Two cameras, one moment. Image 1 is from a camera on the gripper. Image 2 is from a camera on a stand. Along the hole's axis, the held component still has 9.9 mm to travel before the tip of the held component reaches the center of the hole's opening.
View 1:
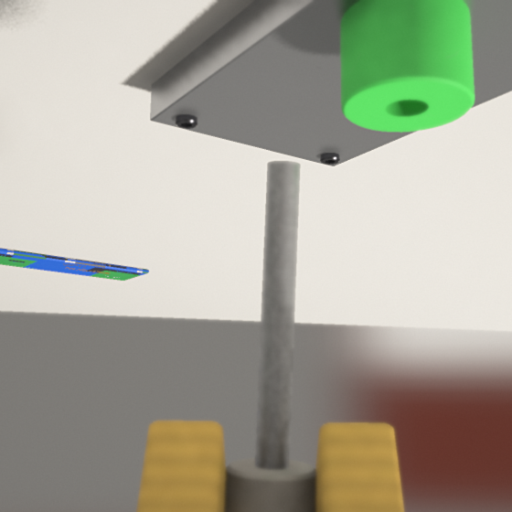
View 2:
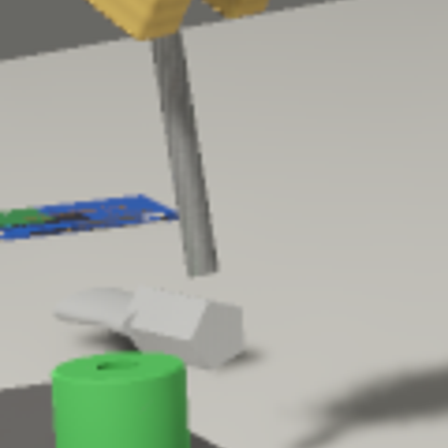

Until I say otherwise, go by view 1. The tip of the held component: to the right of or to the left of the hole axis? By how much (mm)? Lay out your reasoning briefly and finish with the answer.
Leading end at (283, 164), hole at (406, 108)
Gap along the axis ≈ 9.9 mm
Pushed straight in, it lands at (284, 99)
Its miss has a component of 122.5 px to the left
Scale that way ≈ 6.9 px/mm
Offset = 122.5 / 6.9 = 17.8 mm
=> 17.8 mm left
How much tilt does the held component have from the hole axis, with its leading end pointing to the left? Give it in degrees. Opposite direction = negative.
-3
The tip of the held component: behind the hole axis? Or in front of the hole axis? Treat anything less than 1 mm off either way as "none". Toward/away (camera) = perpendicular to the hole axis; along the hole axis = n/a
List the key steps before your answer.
View 1: leading end at (283, 164), hole at (406, 108)
View 2: leading end at (203, 274), hole at (117, 365)
Let g be the gap along the axis, d the offset away from view 1's camera, and s the offset to the right in view 1
s ≈ -17.8 mm
In view 1 it looks 6.6 mm out along the axis: 0.92 g + 0.39 d + 0.03 s = 6.6
In view 2 it looks 13.3 mm across the axis (right is positive): -0.86 d - 0.52 s = 13.3
Solving: g = 9.7 mm, d = -4.7 mm
=> in front
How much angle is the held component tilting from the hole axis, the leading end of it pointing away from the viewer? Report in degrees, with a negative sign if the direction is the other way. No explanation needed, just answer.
-8
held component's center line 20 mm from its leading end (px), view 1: (278, 306)
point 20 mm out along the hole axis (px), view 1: (411, 240)
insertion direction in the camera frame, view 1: [0.01, -0.98, 0.22]
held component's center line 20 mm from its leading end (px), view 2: (181, 137)
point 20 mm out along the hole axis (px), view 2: (108, 226)
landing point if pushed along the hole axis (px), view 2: (207, 341)
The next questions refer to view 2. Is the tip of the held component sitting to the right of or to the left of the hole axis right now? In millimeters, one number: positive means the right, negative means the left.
+13.1
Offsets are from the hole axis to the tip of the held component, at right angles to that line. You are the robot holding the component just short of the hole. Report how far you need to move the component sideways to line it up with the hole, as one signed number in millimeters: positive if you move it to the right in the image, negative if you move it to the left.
-13.1 mm
